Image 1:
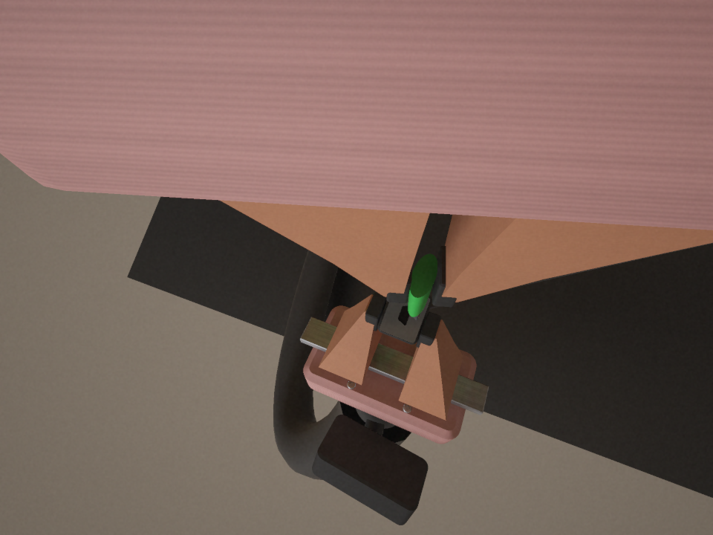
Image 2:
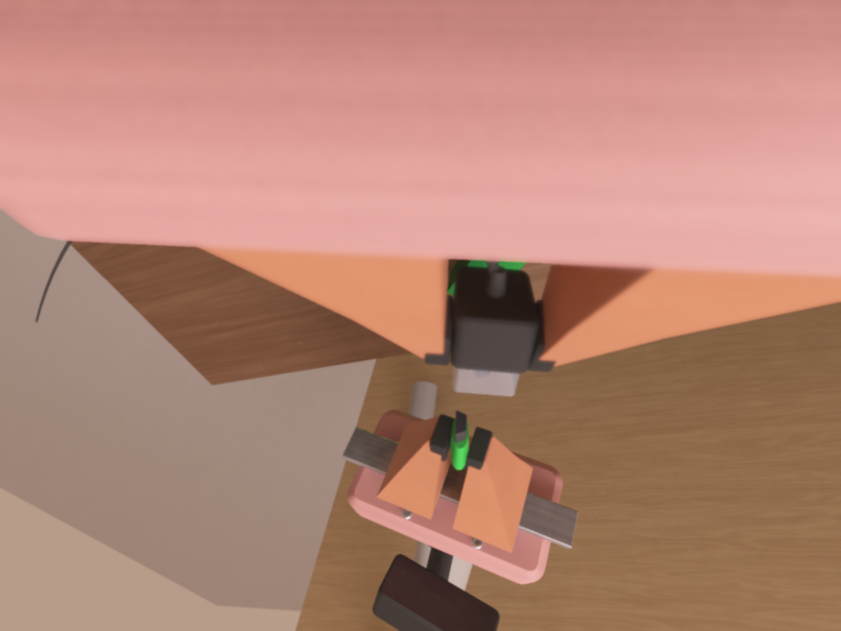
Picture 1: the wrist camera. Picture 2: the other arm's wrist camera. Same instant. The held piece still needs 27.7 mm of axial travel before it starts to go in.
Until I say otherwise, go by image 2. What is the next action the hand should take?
Tilt the held piece's tail end 19 degrees to the near side, pivoting on its leading end. Shift the held piece 3.3 mm right and 3.2 mm to the near side. Then push it straight in.
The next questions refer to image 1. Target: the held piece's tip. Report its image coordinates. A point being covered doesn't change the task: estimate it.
[416, 308]
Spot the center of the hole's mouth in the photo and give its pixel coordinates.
[404, 314]
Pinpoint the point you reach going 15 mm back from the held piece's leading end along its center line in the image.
[419, 292]
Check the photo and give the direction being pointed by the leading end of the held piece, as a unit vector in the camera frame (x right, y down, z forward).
[0.07, 0.42, 0.90]
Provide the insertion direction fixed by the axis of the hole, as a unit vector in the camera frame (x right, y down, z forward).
[0.13, 0.10, 0.99]
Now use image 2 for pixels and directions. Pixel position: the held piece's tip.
[461, 422]
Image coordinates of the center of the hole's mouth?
[482, 366]
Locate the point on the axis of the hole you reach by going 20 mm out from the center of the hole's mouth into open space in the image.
[473, 416]
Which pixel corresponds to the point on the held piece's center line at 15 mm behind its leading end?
[460, 438]
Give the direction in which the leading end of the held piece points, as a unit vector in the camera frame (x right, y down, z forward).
[-0.05, -0.56, -0.83]
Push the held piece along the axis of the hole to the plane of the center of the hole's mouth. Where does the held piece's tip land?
[471, 356]
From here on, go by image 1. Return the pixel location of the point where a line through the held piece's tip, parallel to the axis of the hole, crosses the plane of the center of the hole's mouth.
[414, 308]
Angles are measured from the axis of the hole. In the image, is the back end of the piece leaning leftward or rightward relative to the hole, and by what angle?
Rightward, 3°
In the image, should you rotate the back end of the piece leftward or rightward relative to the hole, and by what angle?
Leftward, 3°
